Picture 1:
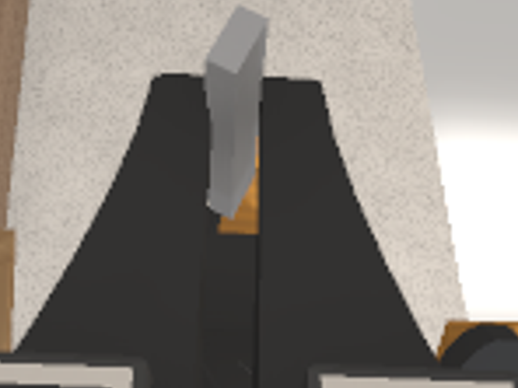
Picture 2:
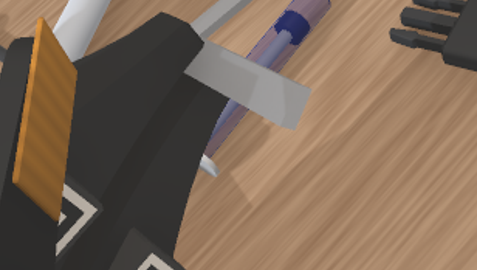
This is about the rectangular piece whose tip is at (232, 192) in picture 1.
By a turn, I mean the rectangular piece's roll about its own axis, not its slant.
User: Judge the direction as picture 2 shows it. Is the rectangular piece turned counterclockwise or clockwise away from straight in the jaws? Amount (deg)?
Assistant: 25° counterclockwise
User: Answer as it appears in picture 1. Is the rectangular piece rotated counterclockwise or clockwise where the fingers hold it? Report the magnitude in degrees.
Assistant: 25° clockwise
